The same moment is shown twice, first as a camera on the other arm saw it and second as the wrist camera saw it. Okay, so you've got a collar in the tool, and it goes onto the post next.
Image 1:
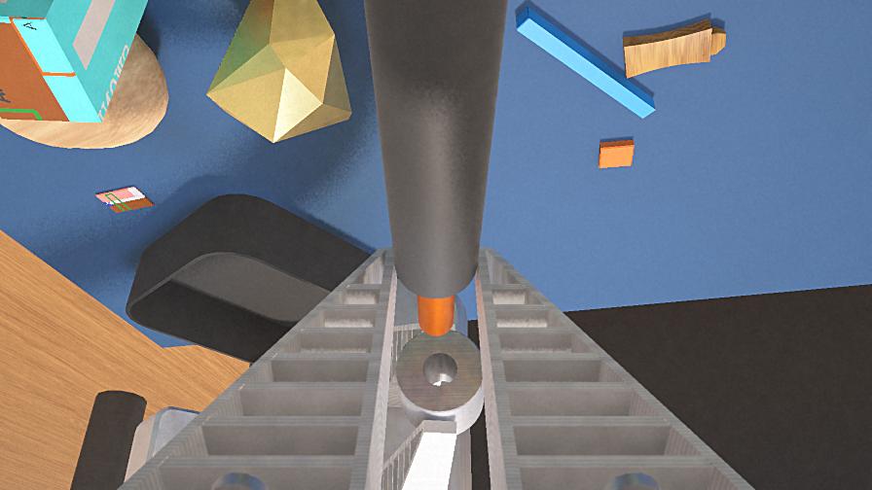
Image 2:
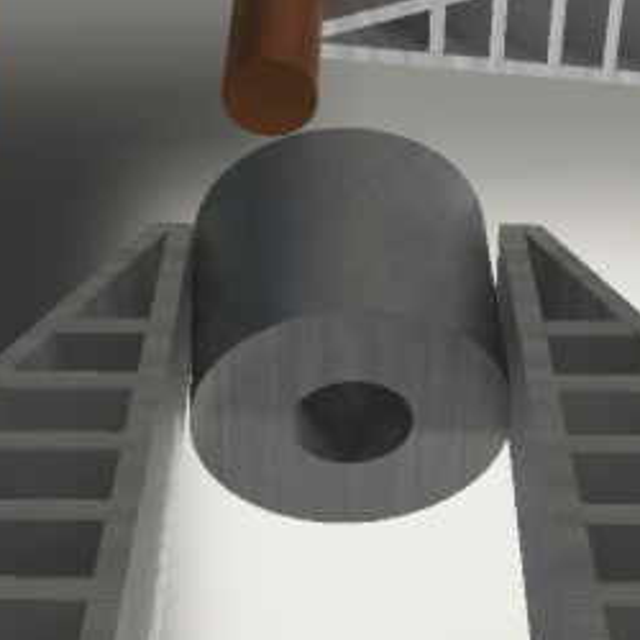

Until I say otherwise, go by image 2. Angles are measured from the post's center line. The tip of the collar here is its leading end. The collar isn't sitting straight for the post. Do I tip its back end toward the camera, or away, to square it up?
Toward
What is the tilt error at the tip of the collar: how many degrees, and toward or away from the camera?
2° toward the camera
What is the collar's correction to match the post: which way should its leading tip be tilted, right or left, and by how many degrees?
Right, 4 degrees
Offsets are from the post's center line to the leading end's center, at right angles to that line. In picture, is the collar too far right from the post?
Yes
